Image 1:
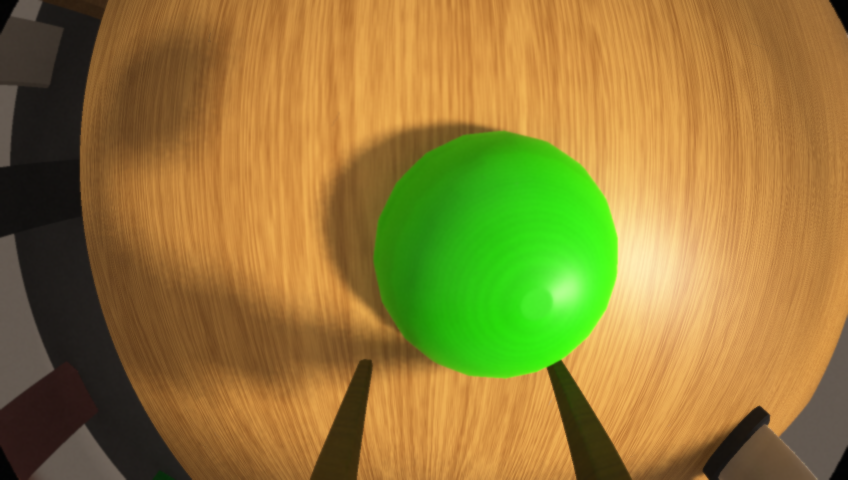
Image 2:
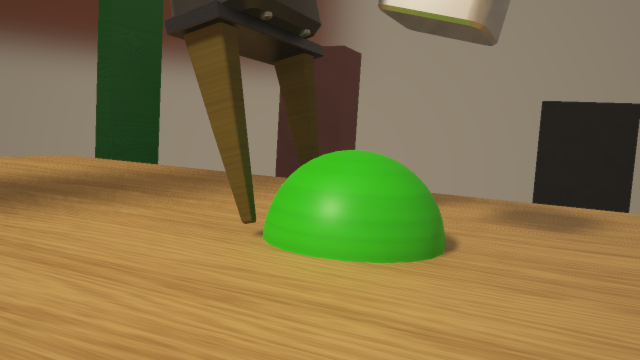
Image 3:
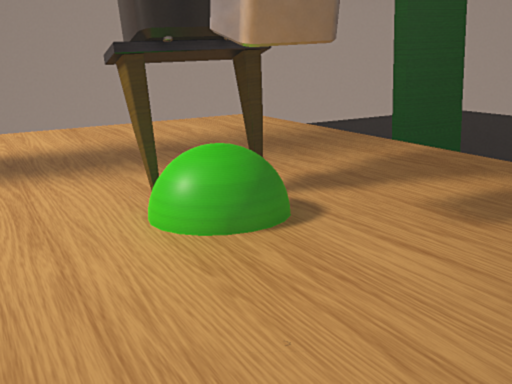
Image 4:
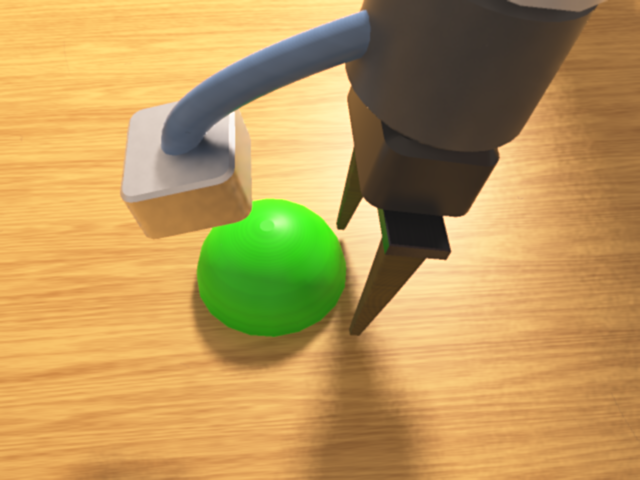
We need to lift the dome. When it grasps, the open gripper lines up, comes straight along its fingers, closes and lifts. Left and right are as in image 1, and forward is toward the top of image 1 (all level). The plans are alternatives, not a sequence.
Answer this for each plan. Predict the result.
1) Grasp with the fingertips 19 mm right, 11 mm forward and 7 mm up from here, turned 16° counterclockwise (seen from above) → It slips out as the fingers close.
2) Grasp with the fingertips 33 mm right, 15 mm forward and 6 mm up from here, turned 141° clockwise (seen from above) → A finger catches its edge, and pushes it aside.
